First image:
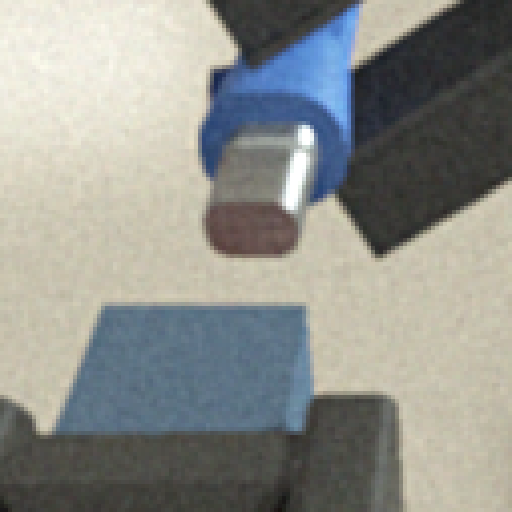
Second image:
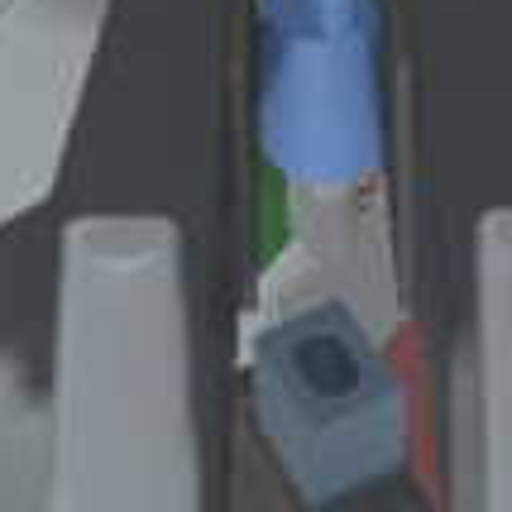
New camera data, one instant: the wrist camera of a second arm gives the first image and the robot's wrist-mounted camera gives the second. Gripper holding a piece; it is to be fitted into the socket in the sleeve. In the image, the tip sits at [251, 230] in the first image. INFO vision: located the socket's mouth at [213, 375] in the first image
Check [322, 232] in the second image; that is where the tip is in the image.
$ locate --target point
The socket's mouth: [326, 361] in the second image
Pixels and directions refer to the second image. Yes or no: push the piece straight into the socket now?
Yes. It's lined up and straight, so push it straight in.

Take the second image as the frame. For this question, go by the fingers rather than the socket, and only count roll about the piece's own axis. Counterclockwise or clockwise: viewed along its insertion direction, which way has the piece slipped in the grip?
It has slipped counterclockwise in the grip.

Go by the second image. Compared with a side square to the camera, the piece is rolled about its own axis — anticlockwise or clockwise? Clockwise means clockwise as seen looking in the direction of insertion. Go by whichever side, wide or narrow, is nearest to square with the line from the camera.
Anticlockwise

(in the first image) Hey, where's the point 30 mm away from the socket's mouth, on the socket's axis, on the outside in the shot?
[264, 181]

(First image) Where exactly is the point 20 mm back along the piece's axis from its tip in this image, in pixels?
[279, 124]

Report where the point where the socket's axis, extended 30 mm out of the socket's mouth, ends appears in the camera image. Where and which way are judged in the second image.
[320, 175]

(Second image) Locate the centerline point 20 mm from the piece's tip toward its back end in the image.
[318, 94]

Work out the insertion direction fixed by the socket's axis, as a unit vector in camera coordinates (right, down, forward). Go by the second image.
[0.06, 0.80, 0.60]

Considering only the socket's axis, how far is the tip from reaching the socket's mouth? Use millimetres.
21 mm

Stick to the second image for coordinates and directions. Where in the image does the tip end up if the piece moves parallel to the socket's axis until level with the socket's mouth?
[326, 361]

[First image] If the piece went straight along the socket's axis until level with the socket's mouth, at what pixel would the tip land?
[213, 375]
